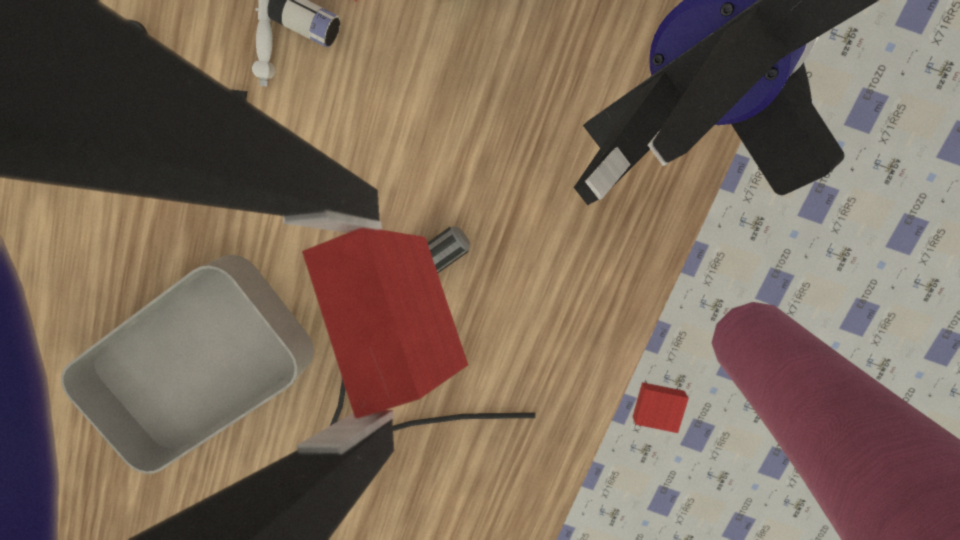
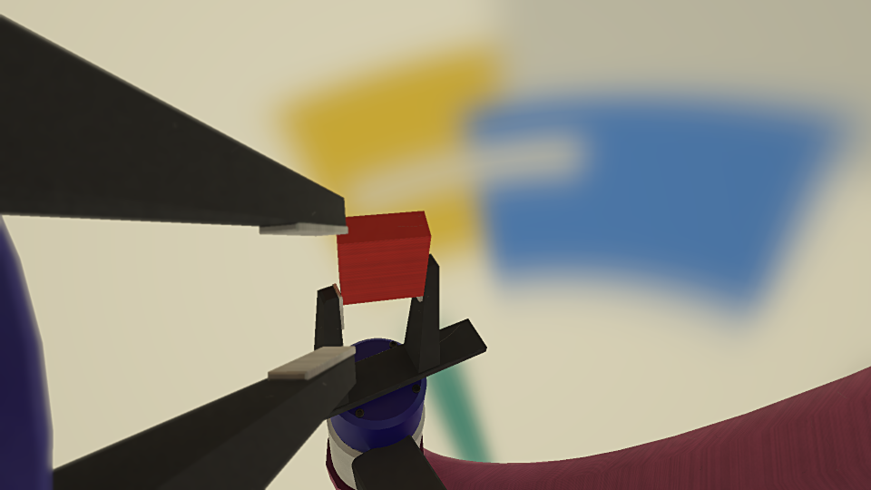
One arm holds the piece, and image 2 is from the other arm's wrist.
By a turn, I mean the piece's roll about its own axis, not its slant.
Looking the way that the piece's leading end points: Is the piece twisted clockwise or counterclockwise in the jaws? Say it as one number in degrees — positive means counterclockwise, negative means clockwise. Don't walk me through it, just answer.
15
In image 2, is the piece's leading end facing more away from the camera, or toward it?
Toward
